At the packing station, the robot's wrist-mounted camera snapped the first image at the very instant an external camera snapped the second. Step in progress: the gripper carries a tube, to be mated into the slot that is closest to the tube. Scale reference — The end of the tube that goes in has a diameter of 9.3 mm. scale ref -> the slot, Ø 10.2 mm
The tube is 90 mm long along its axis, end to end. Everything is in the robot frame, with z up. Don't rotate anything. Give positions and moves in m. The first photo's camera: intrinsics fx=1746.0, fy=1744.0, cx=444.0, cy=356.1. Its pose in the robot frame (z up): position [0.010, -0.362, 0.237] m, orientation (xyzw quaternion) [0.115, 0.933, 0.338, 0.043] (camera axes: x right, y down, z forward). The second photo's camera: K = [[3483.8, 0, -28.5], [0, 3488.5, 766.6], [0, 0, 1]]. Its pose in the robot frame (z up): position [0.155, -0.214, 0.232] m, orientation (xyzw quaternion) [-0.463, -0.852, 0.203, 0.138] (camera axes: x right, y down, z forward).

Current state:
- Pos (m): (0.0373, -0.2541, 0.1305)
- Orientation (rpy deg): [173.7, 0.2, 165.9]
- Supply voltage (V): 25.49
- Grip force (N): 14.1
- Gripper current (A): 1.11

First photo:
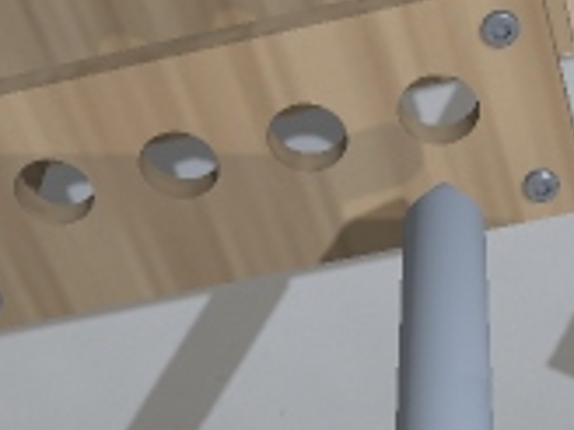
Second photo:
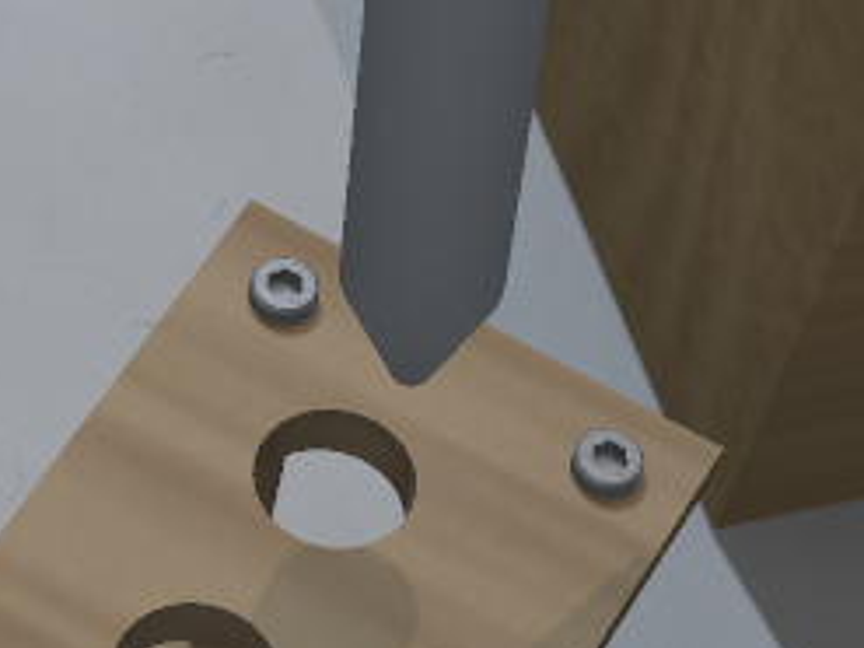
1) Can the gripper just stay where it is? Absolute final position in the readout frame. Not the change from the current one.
(0.0373, -0.2541, 0.1305)
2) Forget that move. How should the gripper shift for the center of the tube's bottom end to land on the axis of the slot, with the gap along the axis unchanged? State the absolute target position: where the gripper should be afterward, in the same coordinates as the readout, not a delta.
(0.0374, -0.2569, 0.1305)
